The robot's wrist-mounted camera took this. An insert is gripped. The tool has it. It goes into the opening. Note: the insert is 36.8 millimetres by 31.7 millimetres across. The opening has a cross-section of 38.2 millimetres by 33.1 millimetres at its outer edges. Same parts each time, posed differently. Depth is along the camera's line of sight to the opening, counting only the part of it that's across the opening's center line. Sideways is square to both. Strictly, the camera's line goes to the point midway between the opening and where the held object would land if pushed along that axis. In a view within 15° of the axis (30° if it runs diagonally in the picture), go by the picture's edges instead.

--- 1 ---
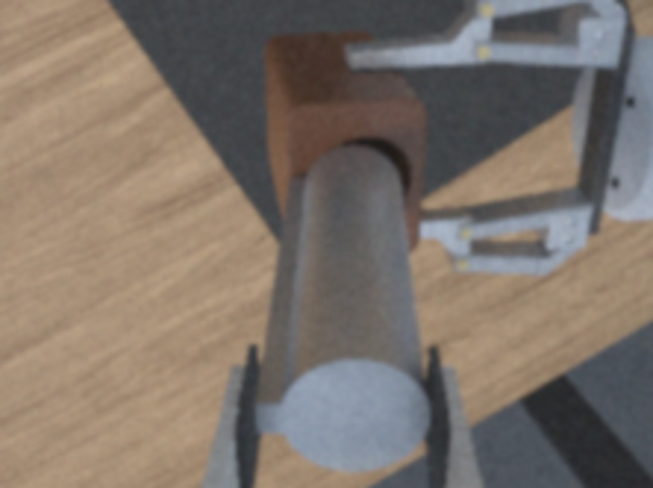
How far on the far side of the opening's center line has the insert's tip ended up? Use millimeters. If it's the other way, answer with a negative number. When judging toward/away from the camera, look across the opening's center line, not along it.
-2.3
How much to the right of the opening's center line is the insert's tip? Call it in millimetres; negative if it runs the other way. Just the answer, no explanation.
-4.8
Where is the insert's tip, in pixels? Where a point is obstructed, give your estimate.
(352, 189)
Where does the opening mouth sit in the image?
(365, 181)
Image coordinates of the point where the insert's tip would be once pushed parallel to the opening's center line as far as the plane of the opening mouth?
(349, 181)
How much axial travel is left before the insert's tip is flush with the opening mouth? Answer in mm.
6.0 mm

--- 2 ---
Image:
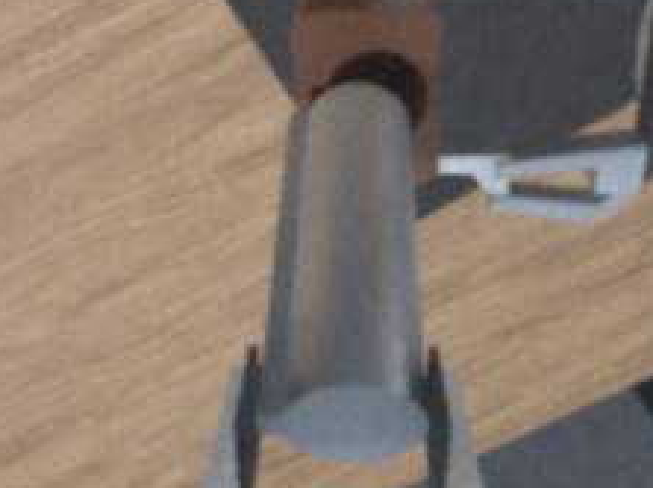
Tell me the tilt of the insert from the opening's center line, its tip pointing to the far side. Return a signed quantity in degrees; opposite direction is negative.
-15
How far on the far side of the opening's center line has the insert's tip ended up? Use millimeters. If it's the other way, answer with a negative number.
+3.8
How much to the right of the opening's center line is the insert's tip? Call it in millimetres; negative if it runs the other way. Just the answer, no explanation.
-6.6
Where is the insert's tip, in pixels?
(357, 125)
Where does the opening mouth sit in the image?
(377, 98)
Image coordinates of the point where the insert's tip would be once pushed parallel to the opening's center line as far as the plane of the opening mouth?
(357, 110)
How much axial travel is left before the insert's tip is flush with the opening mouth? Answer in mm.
Hard to tell from this far: about 0 to 23 mm. A closer look would settle it.
